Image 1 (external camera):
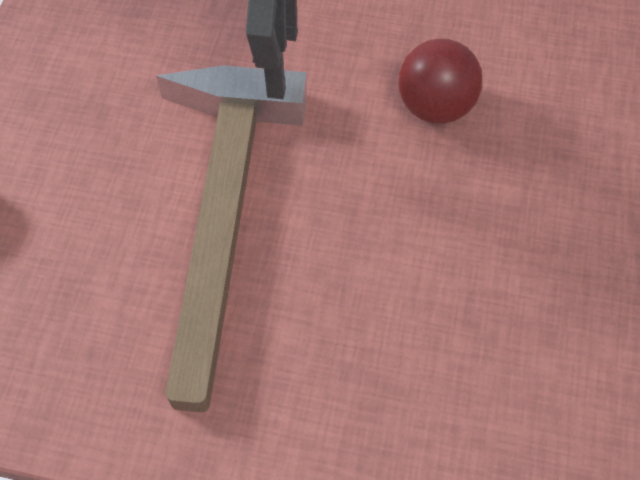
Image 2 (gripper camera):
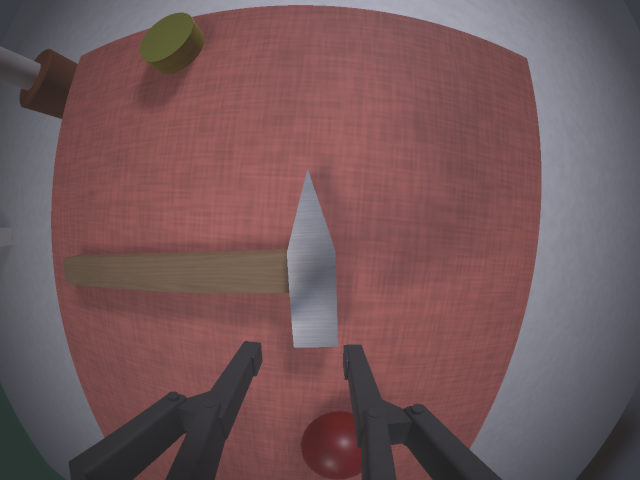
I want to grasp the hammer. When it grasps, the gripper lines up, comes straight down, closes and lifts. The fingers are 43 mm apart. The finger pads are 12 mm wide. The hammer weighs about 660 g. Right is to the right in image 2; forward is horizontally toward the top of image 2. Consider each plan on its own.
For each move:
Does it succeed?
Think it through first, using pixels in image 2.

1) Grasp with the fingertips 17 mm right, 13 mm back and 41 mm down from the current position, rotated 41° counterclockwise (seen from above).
Open fingertips: [307, 356] and [355, 321]
Their height above the table: 21 mm
Way in: clear.
The fingers overlap it by 8 mm from their tips.
They meet a corner or a slope.
That's too steep for friction to hold.
Answer: No.

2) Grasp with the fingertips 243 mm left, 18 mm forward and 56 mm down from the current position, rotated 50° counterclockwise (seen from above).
Open fingertips: [71, 288] and [80, 259]
Their height above the table: 6 mm
Way in: a finger hits the hammer at [67, 257].
Answer: No.
